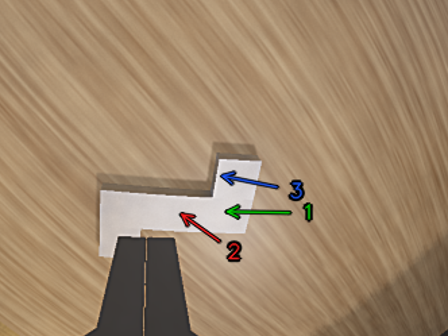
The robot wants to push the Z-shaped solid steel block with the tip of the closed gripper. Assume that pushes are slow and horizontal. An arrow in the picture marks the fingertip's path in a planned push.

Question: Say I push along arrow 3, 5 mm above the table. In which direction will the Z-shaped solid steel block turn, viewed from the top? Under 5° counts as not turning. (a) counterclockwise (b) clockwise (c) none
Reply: a
